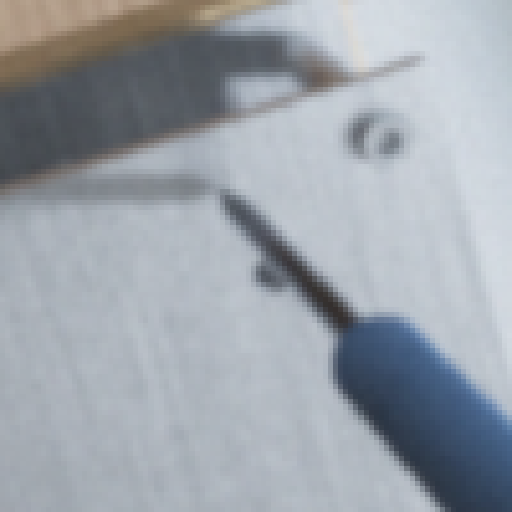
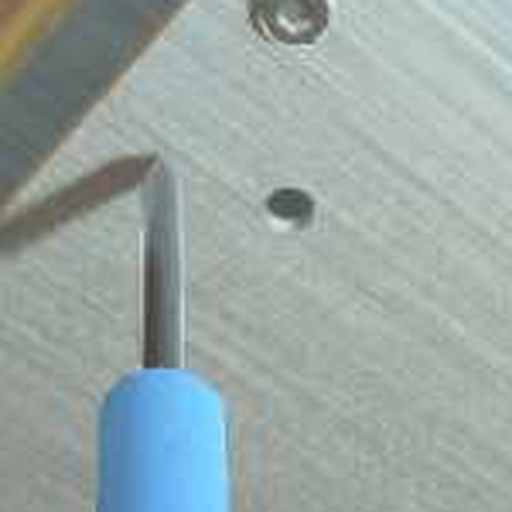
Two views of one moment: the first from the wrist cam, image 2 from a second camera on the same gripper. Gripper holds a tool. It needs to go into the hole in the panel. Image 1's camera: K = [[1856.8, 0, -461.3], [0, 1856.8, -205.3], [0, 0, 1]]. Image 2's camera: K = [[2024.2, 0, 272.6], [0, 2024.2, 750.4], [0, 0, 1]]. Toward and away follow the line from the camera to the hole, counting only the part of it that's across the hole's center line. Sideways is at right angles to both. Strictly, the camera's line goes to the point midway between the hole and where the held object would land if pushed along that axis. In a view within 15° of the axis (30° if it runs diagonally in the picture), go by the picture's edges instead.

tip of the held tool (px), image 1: (220, 189)
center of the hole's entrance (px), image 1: (273, 275)
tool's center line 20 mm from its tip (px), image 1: (320, 297)
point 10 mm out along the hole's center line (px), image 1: (317, 332)
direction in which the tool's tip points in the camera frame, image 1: [-0.03, -0.22, 0.98]
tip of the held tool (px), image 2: (161, 156)
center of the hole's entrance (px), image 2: (288, 210)
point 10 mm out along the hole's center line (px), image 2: (290, 294)
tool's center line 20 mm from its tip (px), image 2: (161, 323)
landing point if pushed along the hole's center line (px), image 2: (161, 155)
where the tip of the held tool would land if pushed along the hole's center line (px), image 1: (219, 189)
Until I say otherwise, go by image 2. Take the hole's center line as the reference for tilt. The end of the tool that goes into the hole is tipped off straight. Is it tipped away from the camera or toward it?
away
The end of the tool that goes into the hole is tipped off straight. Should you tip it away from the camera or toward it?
toward
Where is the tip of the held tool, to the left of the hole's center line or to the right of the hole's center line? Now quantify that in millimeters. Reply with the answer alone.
9.1 mm left
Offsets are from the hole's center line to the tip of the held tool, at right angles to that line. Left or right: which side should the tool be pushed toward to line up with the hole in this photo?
right
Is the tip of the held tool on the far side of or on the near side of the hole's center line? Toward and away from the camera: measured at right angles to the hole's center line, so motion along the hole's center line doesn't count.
near side
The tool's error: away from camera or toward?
Toward the camera.
